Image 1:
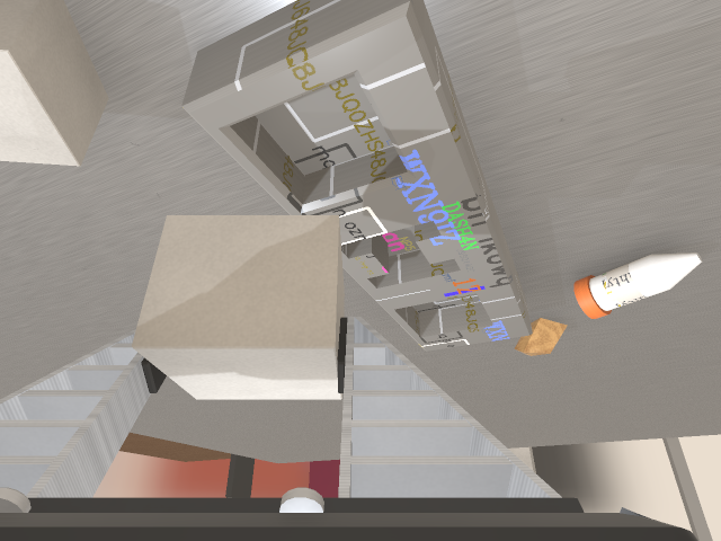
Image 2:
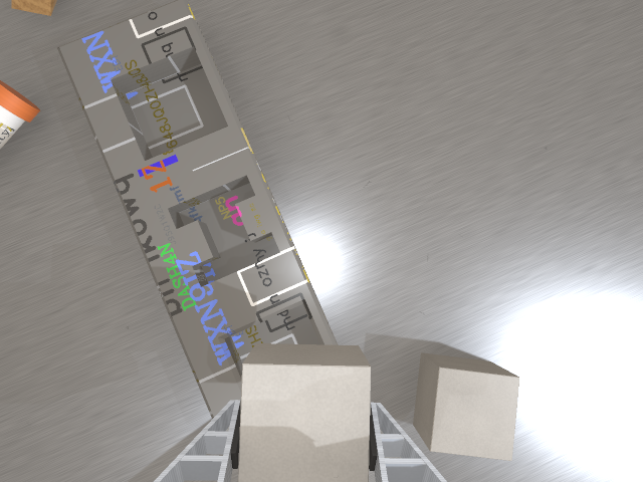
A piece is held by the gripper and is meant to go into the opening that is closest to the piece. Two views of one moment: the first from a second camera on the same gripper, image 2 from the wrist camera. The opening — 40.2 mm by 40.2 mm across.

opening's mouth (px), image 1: (323,155)
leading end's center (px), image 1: (268,259)
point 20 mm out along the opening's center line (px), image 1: (320,206)
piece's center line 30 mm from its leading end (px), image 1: (254,373)
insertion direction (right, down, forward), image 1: [0.00, -0.86, 0.50]
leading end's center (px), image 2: (306,396)
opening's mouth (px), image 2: (280,361)
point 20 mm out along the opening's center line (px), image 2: (276,373)
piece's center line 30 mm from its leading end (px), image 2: (305,429)
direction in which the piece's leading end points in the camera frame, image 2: [-0.03, 0.06, 1.00]
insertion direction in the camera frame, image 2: [-0.03, 0.06, 1.00]
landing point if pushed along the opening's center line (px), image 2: (306,368)
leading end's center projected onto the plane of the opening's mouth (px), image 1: (281,148)

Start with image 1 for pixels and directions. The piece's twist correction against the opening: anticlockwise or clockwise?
The twist correction is anticlockwise.

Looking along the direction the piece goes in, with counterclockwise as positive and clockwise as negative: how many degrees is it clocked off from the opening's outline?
-25°

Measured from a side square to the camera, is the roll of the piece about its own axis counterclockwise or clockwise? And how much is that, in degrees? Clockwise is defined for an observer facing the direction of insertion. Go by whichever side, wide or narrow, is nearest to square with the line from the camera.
counterclockwise, 14°

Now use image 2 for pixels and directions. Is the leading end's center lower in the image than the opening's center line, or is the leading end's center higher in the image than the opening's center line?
lower

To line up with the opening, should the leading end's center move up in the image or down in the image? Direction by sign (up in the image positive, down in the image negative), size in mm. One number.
3.3
